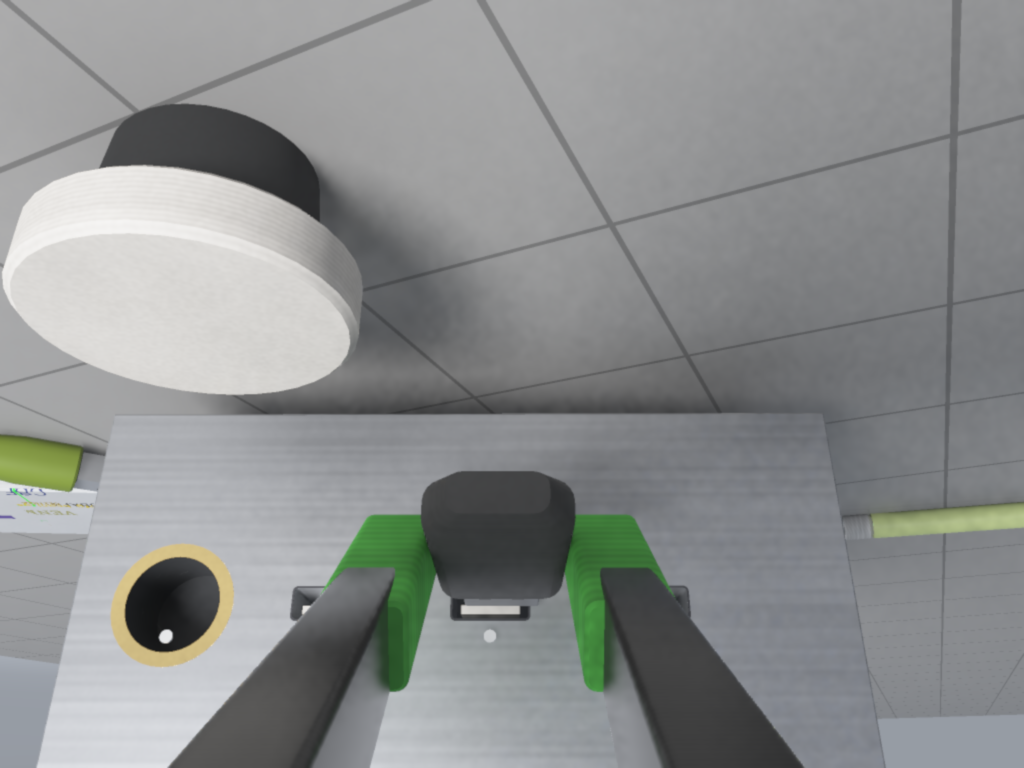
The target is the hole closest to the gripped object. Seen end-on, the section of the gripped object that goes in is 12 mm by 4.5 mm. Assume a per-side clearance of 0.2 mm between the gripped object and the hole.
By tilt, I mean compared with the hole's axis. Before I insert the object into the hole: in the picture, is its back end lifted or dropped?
Lifted
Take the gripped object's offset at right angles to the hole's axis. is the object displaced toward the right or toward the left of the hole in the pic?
toward the right
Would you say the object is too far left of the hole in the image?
No
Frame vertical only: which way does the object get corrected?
Toward the bottom
